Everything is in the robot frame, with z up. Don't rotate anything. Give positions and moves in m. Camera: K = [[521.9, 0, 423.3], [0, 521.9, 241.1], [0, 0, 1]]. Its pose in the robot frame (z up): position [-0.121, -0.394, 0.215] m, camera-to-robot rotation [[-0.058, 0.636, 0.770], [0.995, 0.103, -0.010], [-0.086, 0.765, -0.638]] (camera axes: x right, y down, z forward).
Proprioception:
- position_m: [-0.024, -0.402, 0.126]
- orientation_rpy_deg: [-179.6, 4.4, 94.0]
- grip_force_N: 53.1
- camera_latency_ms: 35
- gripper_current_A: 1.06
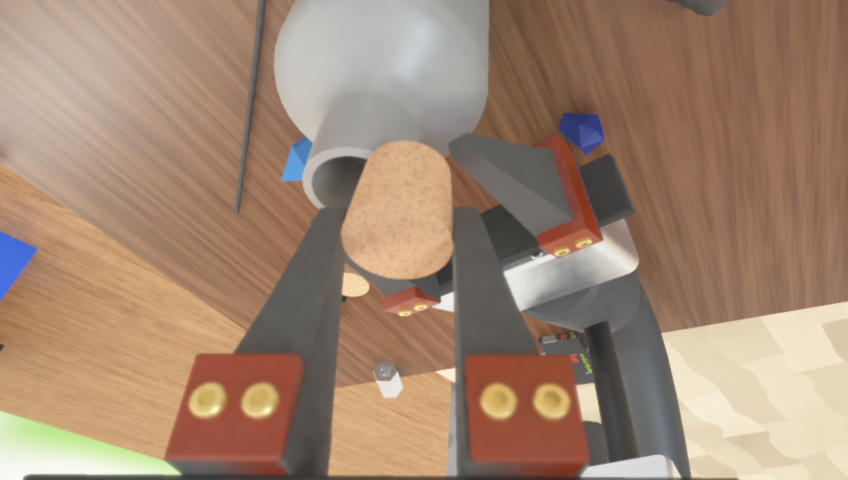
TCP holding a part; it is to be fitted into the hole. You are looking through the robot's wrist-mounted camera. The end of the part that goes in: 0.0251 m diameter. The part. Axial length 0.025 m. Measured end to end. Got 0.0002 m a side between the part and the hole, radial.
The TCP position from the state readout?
[-0.024, -0.402, 0.126]
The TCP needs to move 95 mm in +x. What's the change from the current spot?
[0.095, 0.000, 0.000]
